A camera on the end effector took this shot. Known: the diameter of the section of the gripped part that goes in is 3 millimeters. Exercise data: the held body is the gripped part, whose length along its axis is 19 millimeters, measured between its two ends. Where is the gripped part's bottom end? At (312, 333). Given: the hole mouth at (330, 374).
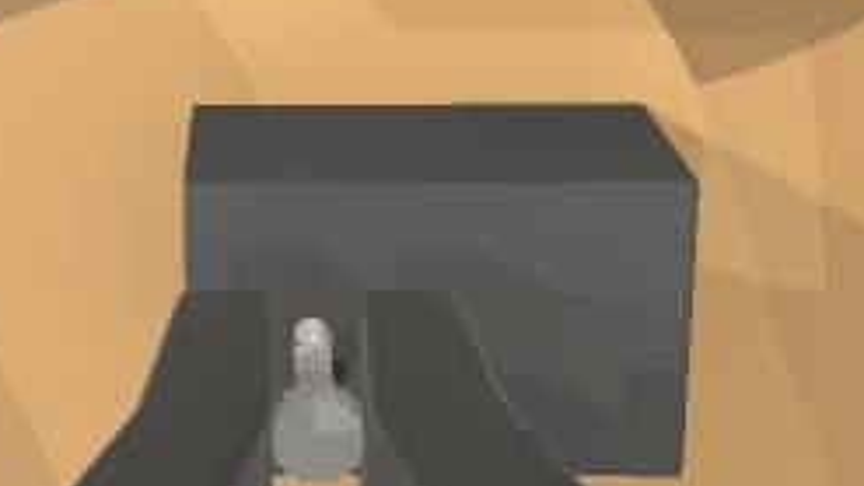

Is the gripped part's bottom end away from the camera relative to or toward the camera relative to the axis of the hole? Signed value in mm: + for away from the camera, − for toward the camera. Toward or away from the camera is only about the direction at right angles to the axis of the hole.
-5
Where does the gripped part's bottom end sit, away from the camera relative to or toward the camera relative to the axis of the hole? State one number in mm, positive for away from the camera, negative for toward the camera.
-5
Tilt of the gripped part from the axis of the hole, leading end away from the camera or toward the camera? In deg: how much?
toward, 1°
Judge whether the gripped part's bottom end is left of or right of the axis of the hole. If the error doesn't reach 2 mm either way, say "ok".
ok
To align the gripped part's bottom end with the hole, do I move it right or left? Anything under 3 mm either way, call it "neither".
neither
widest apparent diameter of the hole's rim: 38 px
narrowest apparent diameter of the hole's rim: 34 px
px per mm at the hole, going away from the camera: 10.7
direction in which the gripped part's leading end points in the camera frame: [0.04, -0.27, 0.96]
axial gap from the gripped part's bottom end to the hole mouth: 2 mm
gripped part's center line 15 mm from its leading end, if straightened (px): (317, 414)
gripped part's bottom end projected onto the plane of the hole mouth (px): (311, 323)
